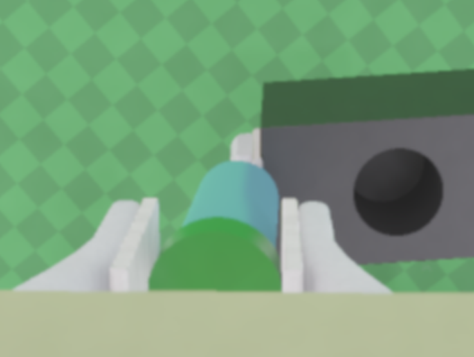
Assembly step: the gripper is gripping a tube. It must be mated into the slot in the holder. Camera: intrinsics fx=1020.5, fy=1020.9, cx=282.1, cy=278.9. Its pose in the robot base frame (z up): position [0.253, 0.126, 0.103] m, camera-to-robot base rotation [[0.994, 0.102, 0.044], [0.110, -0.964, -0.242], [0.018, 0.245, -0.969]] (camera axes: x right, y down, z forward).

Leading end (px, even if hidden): (238, 199)
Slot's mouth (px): (398, 192)
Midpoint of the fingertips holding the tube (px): (221, 258)
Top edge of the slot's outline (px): (400, 148)
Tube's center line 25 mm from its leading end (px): (229, 234)
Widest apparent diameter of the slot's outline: 92 px
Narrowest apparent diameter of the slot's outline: 87 px
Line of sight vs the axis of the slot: 16°
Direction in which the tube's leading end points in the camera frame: [0.01, -0.29, 0.96]
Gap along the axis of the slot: 0 mm
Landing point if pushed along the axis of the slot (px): (238, 198)
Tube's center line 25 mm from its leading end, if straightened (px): (233, 238)

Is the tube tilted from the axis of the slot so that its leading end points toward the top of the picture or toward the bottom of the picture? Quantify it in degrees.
2° down

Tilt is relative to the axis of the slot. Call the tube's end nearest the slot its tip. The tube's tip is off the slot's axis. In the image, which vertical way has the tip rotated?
Down

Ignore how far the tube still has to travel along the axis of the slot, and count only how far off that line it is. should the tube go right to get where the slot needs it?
yes

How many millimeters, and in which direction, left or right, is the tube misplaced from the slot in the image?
29 mm, left

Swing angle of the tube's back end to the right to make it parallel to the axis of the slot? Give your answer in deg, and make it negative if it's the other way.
1

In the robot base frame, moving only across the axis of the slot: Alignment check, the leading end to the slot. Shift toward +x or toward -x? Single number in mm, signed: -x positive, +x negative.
-29

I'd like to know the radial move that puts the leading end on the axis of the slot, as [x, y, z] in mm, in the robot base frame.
[28.6, 4.2, 0.3]

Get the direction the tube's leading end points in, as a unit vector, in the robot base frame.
[0.02, 0.05, -1.00]

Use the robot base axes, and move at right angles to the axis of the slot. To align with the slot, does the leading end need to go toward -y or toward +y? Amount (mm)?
4 mm +y

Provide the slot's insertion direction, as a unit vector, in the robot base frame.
[0.00, 0.08, -1.00]
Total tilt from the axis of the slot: 2°
